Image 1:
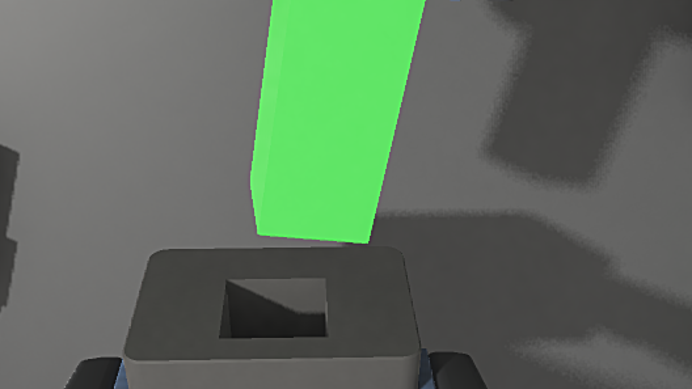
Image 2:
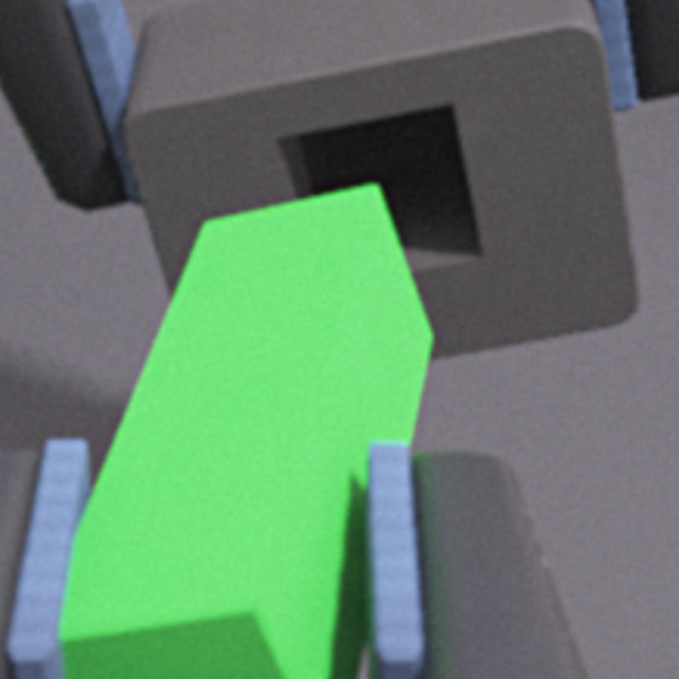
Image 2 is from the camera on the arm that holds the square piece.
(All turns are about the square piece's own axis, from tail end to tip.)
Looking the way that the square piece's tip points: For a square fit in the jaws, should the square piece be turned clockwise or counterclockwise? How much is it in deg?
19.8° clockwise
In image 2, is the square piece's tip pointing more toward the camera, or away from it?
Away
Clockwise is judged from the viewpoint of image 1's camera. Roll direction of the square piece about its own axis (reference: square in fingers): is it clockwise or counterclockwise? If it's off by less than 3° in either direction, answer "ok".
Counterclockwise
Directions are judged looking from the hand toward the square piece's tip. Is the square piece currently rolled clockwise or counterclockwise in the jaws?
Counterclockwise
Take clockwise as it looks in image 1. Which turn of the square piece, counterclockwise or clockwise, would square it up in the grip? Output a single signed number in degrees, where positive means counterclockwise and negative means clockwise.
-19.8
